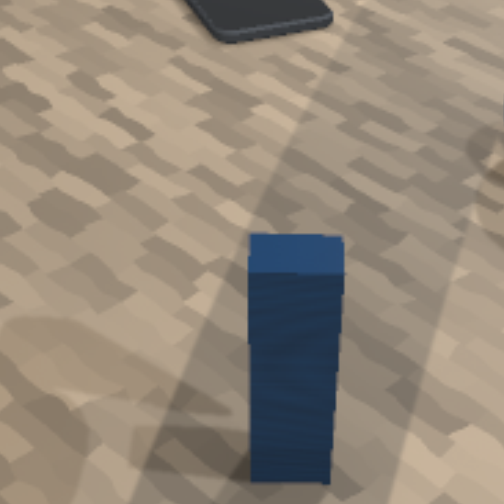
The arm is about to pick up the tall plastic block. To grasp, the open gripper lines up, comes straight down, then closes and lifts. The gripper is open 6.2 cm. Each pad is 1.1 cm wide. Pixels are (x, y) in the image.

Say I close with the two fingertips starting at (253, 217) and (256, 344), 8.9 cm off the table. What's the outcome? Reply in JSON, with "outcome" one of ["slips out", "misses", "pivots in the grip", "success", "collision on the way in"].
{"outcome": "success"}
